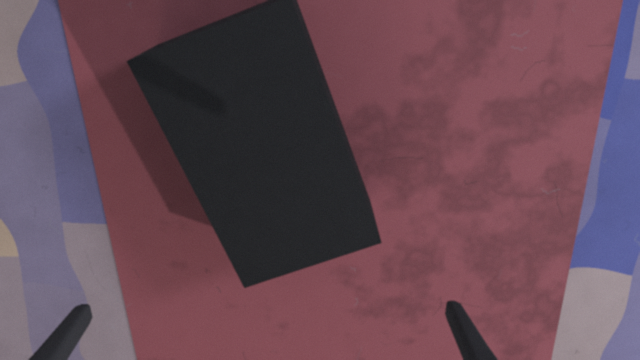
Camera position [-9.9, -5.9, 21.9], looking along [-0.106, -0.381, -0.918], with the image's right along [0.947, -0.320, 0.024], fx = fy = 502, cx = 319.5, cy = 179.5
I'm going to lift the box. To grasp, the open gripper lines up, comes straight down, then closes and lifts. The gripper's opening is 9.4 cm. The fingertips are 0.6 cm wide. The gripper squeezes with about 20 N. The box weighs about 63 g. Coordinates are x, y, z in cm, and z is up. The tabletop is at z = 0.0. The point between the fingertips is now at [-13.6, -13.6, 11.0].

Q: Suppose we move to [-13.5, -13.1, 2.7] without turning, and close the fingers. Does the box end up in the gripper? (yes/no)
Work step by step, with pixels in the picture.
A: Open fingertips: [165, 174] and [393, 174]
Their height above the table: 2.7 cm
Way in: clear.
The fingers overlap it by 1.3 cm from their tips.
Width at the pads: 6.6 cm
Once gripped, the pads press on it about 20° from head-on.
Weight: about 63 g
Center of mass: [268, 142], 1.3 cm horizontally from the middle of where it's gripped
The pads can hold that.
Answer: yes
